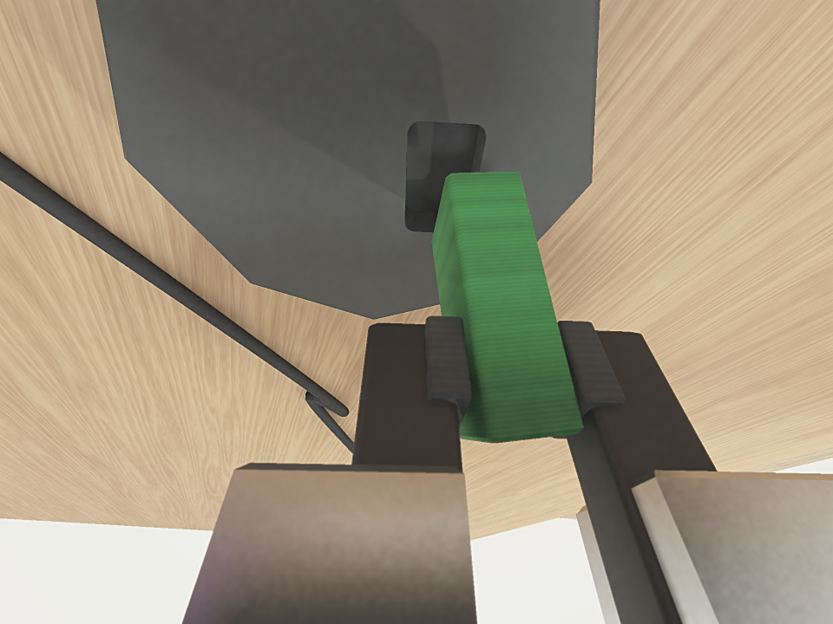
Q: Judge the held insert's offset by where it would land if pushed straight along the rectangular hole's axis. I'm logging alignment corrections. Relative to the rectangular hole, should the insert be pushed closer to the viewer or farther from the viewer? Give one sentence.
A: It should be pushed closer to the viewer.
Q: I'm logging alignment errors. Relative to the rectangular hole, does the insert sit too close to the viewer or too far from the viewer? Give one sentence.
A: It sits too far from the viewer.
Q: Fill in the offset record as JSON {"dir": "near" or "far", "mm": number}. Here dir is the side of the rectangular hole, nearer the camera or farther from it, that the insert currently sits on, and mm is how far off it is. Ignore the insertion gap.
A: {"dir": "far", "mm": 1.3}
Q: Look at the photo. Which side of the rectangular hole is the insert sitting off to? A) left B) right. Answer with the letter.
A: B
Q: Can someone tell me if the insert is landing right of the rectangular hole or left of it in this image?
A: It's landing right of it.
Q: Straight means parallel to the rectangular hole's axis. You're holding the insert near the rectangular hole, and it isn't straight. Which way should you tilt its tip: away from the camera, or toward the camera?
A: away
